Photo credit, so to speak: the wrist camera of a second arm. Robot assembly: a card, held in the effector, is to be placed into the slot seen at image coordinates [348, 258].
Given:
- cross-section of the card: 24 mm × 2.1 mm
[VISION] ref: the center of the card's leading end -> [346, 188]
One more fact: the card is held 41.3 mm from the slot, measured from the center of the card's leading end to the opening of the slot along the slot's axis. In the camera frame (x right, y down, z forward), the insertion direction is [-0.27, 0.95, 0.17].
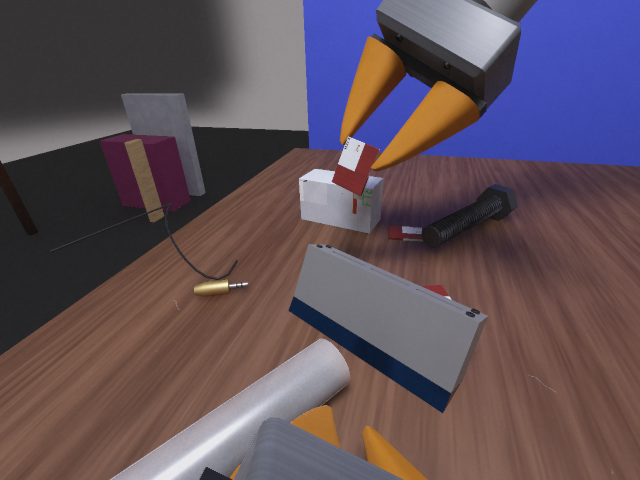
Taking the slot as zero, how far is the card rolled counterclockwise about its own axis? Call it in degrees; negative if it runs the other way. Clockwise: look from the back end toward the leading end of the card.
8.5
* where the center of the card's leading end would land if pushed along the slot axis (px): [329, 246]
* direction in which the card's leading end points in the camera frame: [-0.33, 0.87, 0.36]
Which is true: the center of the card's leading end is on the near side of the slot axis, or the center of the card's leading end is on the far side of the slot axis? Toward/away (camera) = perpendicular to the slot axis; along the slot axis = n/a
far side
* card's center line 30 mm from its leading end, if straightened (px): [359, 145]
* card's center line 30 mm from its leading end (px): [362, 145]
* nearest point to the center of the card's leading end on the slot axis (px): [368, 195]
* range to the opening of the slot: 20.5 cm
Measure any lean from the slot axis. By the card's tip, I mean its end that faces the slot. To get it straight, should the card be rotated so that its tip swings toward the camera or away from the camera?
Toward the camera
